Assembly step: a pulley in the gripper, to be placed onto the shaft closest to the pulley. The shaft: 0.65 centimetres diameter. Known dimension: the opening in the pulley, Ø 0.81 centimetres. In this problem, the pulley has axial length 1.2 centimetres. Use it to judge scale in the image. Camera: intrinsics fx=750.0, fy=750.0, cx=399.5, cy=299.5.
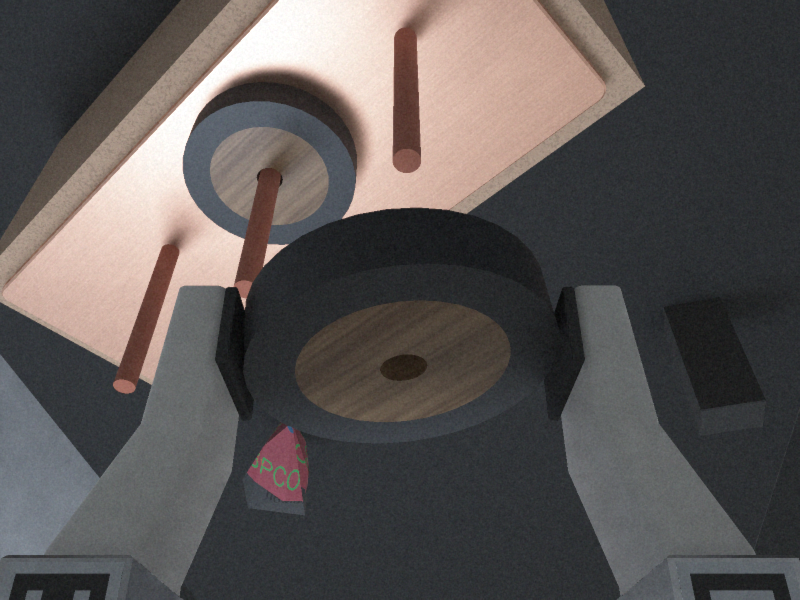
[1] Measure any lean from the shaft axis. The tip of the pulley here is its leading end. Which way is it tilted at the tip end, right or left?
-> left

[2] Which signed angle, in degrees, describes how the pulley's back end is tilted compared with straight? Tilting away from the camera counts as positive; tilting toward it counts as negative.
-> +7.8°

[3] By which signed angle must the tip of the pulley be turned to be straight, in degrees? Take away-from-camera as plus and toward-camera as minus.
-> +7.8°

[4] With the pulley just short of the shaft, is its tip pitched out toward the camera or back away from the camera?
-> Out toward the camera

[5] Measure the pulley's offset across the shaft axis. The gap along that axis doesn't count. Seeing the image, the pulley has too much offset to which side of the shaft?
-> The left

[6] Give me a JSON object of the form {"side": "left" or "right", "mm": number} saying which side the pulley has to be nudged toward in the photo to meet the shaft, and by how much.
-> {"side": "right", "mm": 2}

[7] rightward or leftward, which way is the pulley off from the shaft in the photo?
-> leftward
